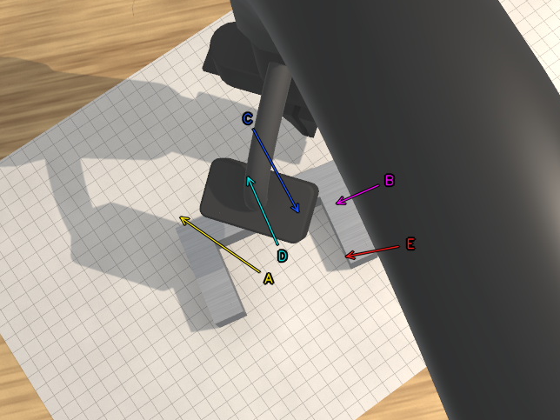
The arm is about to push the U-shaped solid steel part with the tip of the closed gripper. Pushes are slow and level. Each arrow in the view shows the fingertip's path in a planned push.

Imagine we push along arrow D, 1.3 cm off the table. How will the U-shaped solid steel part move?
It slides along with almost no turn.

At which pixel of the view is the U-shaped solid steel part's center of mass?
(272, 231)

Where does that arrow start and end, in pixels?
From (277, 244) to (248, 177)
